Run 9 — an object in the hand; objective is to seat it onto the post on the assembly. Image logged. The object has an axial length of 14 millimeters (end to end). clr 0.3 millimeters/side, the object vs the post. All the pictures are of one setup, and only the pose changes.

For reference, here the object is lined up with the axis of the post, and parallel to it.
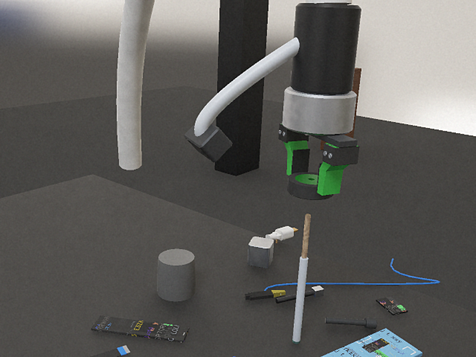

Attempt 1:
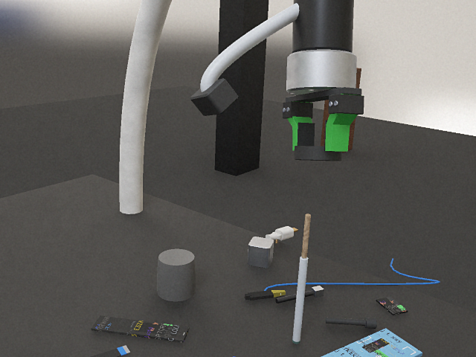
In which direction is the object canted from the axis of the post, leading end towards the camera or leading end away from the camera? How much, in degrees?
15° towards

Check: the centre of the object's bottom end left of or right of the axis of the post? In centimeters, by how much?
0.5 cm right

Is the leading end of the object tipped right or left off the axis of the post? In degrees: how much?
4° right

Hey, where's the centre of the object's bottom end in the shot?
(317, 160)

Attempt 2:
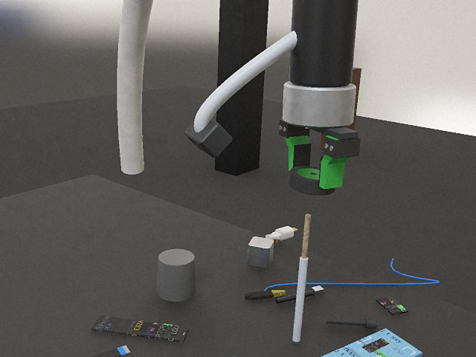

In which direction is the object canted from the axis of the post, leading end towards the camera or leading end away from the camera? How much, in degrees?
1° away

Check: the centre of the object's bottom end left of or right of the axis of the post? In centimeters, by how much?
0.1 cm right

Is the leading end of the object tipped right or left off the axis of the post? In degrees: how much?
3° left

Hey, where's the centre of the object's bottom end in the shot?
(311, 186)

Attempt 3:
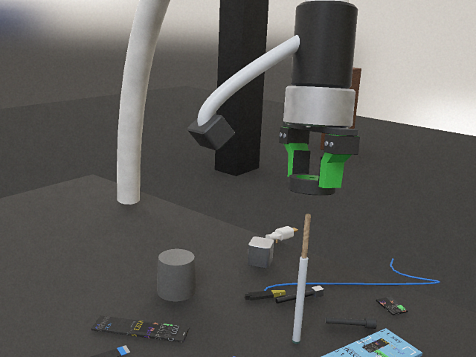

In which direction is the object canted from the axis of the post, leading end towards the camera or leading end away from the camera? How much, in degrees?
9° towards

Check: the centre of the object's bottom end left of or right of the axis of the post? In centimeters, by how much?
0.1 cm right

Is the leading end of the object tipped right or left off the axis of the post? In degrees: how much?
1° right

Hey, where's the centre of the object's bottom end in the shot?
(311, 190)

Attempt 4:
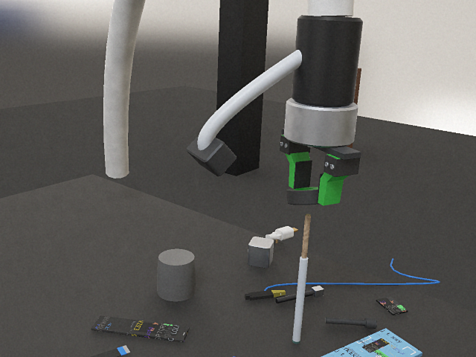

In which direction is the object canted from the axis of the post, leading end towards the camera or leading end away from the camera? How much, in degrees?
14° towards

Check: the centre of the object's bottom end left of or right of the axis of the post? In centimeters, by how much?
0.1 cm right

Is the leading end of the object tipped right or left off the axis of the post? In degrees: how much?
9° right

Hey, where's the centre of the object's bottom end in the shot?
(310, 202)

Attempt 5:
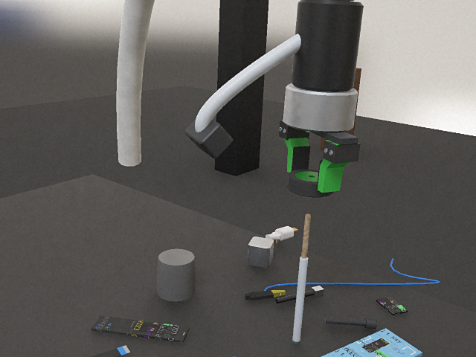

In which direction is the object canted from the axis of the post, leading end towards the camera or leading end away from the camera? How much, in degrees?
0°

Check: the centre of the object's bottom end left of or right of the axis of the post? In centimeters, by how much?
0.0 cm

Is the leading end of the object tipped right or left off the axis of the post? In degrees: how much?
1° left

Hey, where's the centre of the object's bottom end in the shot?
(310, 189)

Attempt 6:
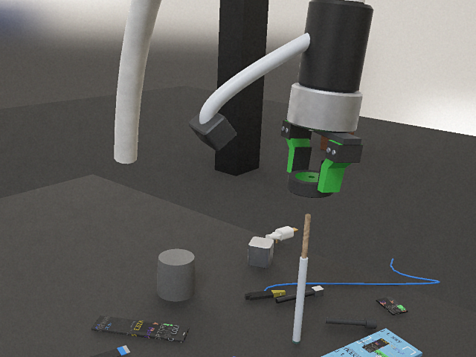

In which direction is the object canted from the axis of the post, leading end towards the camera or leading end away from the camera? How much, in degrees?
0°

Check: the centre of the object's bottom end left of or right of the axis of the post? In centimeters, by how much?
0.0 cm

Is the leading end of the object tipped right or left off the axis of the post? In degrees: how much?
0°

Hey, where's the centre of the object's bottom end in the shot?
(310, 189)

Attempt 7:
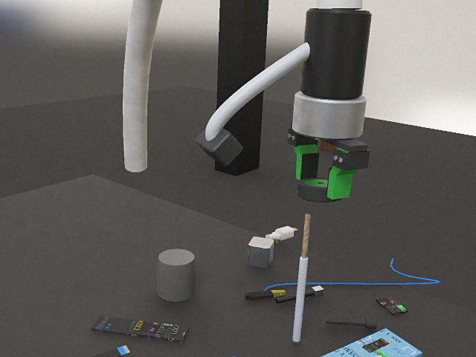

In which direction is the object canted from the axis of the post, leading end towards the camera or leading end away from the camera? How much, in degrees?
5° towards

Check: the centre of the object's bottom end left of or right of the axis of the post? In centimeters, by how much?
1.0 cm right

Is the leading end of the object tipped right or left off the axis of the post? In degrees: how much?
3° right

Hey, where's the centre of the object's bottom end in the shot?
(320, 196)
